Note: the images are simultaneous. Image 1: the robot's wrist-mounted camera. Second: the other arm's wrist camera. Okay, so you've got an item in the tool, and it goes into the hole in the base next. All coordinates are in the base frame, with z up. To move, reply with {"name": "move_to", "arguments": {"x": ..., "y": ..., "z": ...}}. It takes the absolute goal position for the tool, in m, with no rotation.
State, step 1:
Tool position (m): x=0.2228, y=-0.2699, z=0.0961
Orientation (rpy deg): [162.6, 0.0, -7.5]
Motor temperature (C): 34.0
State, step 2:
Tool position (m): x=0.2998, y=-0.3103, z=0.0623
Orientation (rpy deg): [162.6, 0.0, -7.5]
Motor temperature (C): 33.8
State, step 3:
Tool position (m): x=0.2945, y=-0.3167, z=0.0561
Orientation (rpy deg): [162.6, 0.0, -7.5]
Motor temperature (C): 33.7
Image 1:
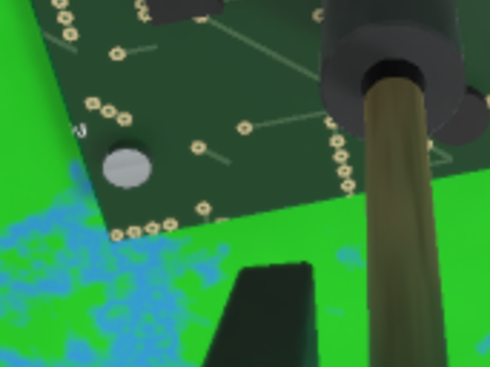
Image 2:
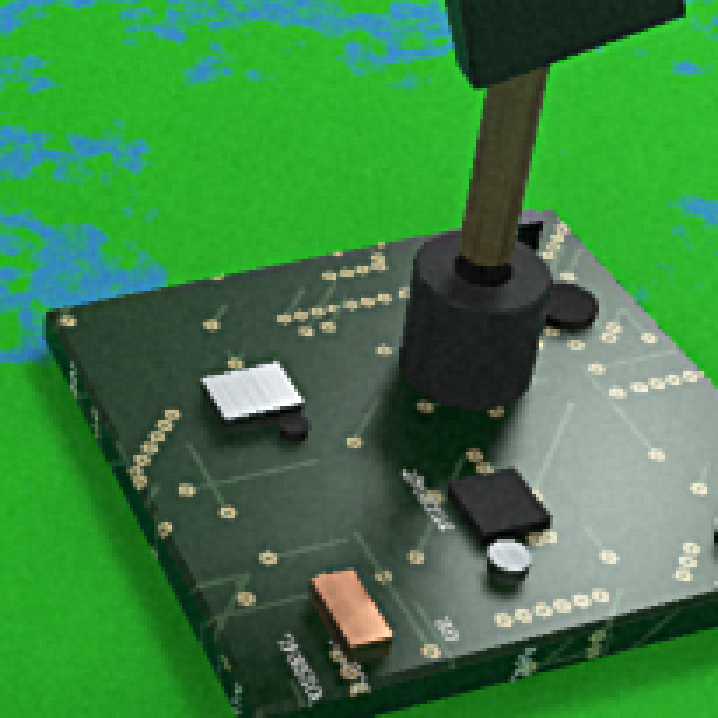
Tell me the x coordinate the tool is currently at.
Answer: 0.2945 m

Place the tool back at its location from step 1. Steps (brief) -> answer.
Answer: Now at x=0.2945, y=-0.3167, z=0.0561
Move by x=-0.0717, y=0.0468, z=0.0400
x: 0.2945 - 0.0717 = 0.2228
y: -0.3167 + 0.0468 = -0.2699
z: 0.0561 + 0.0400 = 0.0961
Answer: {"name": "move_to", "arguments": {"x": 0.2228, "y": -0.2699, "z": 0.0961}}

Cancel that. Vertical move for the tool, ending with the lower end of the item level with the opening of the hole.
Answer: {"name": "move_to", "arguments": {"x": 0.2945, "y": -0.3167, "z": 0.0540}}

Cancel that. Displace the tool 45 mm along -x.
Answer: {"name": "move_to", "arguments": {"x": 0.2495, "y": -0.3167, "z": 0.0561}}

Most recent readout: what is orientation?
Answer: [162.6, 0.0, -7.5]
